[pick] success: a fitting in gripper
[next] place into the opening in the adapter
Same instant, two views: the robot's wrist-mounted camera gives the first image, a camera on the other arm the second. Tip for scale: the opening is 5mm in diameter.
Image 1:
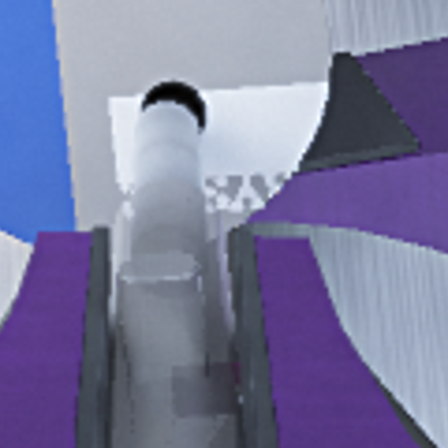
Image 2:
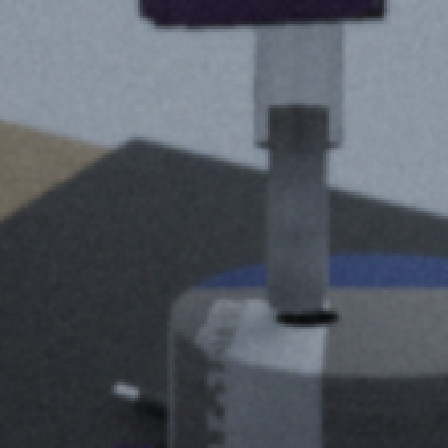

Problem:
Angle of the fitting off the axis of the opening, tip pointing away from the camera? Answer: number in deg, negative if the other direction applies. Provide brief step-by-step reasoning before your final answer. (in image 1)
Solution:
If it were straight, the fitting would be seen about 29° from end-on
It's seen about 28° from end-on
Its tail end leans 29 - 28 = 1° nearer to the camera, so its tip points further from the camera
Final answer: 1

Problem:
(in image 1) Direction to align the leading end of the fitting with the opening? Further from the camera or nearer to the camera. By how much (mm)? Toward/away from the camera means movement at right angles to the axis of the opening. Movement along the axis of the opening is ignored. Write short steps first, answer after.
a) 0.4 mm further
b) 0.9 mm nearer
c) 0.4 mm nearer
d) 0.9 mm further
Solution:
Image 1: tip at (166,132), opening at (173,113)
Image 2: tip at (296,303), opening at (307,317)
Let g be the gap along the axis, d the offset away from image 1's camera, and s the offset to the right in image 1
s ≈ -0.5 mm
In image 1 it looks 1.2 mm out along the axis: 0.48 g + 0.88 d = 1.2
In image 2 it looks 1.0 mm out along the axis: 0.96 g + 0.04 d - 0.29 s = 1.0
Solving: g = 0.9 mm, d = 0.9 mm
Final answer: b
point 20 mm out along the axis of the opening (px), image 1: (177,295)
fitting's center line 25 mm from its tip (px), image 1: (172,375)
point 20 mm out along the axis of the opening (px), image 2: (304,58)
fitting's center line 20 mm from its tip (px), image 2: (299,47)
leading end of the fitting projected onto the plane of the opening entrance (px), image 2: (296,315)
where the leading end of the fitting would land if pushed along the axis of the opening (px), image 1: (166,125)
